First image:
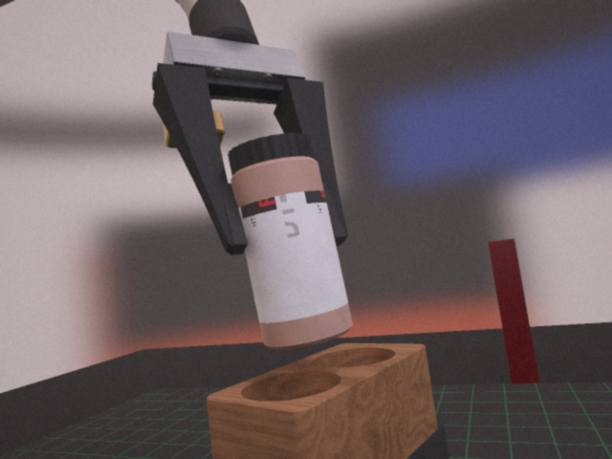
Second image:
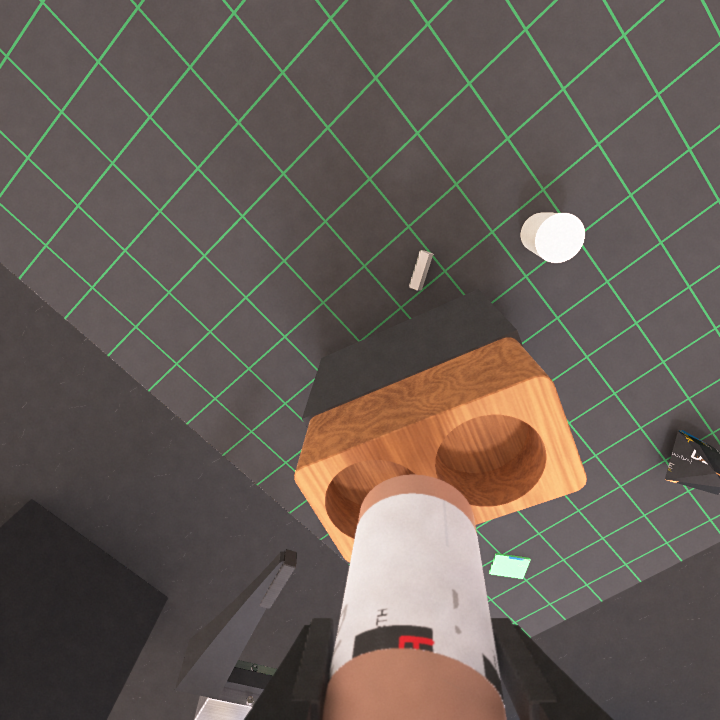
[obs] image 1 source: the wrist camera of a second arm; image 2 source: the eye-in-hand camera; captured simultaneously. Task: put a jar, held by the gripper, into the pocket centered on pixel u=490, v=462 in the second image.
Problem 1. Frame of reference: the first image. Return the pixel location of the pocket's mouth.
[353, 356]

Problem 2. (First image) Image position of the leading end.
[309, 336]

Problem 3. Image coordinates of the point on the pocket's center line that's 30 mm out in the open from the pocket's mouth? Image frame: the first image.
[346, 305]

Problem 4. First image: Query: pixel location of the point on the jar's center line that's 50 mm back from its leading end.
[289, 244]

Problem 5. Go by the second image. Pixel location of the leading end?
[416, 518]

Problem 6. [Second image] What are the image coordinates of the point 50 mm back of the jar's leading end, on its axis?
[414, 628]

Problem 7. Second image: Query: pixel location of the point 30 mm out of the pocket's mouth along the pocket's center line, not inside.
[508, 508]

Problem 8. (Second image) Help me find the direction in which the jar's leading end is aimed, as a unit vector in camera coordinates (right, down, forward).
[0.13, -0.37, 0.92]

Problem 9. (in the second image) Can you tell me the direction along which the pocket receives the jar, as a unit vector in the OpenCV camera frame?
[0.04, -0.37, 0.93]

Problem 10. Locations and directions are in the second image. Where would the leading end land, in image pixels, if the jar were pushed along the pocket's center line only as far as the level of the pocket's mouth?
[412, 489]

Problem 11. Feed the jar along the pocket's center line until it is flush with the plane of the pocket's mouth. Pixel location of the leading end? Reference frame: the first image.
[313, 374]

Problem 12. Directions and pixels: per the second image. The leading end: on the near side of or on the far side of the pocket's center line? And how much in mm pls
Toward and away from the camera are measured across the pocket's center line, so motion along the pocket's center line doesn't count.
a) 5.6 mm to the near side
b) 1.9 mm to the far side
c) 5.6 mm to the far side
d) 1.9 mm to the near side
c

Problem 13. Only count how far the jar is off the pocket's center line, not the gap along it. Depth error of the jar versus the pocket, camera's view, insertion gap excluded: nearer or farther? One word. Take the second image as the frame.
farther

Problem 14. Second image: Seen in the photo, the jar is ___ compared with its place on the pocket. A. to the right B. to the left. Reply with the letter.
B

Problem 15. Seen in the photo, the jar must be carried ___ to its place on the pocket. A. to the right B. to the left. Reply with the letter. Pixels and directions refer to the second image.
A

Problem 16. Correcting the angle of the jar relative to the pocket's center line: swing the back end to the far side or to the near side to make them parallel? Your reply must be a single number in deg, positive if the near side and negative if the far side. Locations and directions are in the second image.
-2

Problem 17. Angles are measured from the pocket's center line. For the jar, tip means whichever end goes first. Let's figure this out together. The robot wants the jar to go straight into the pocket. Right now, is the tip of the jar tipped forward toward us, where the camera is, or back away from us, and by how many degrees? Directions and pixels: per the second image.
Back away from us, 2 degrees.

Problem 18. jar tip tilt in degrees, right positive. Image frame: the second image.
5

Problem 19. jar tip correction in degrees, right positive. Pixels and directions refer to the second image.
-5

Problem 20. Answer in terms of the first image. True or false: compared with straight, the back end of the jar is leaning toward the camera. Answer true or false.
true
